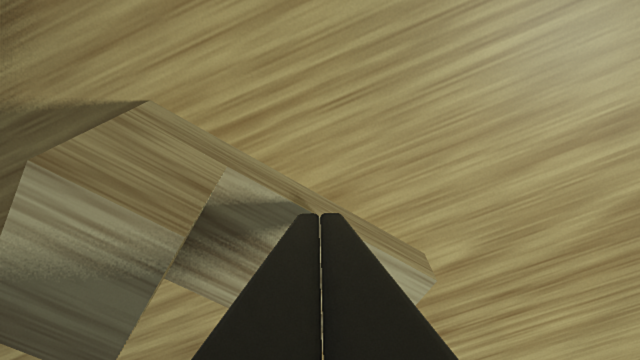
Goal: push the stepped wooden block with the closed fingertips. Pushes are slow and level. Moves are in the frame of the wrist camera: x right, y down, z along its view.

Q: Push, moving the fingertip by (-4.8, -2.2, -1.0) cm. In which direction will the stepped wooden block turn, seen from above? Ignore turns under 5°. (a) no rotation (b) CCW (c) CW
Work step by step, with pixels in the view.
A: The push goes from (319, 221) to (118, 132).
In the view, it goes mostly left.
The center of mass is at (214, 242). Projected to the push's height, it's at (210, 251).
The push's line passes above the center of mass.
Pushing left, above the center of mass, turns it counterclockwise.
Answer: b
